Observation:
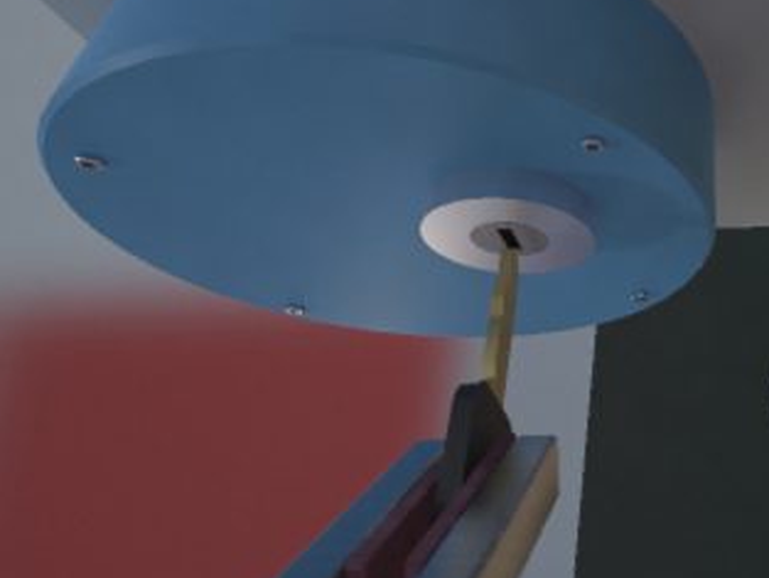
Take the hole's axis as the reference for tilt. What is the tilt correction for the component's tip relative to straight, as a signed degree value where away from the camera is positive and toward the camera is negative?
-10°

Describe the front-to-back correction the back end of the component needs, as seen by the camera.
Leaning away from the camera
